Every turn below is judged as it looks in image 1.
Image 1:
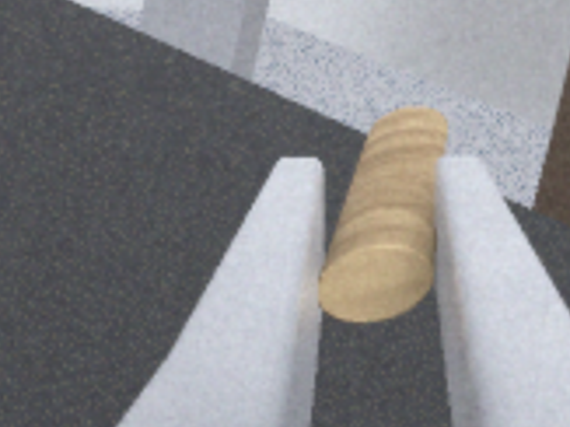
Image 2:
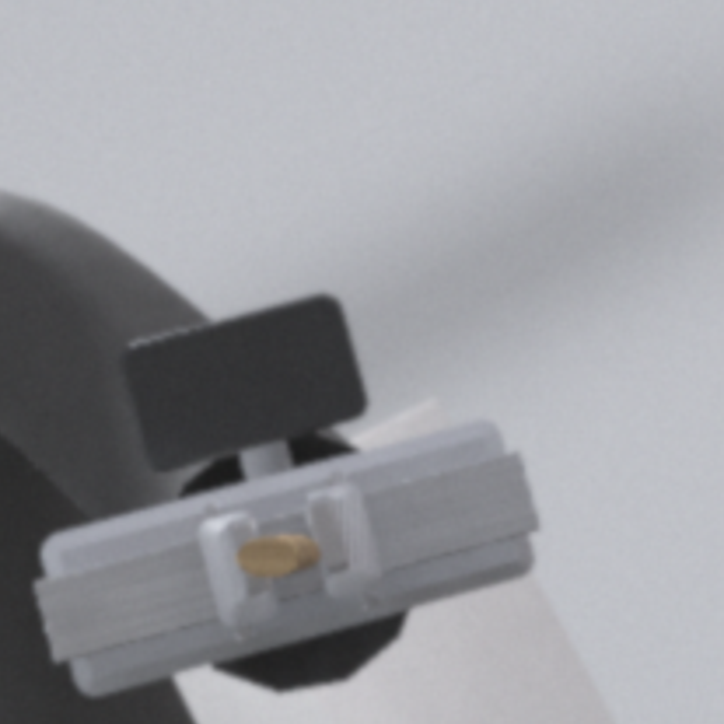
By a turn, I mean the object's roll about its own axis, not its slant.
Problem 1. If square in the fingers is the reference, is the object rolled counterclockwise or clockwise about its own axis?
Counterclockwise
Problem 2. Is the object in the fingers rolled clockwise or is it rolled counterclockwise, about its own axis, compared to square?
Counterclockwise
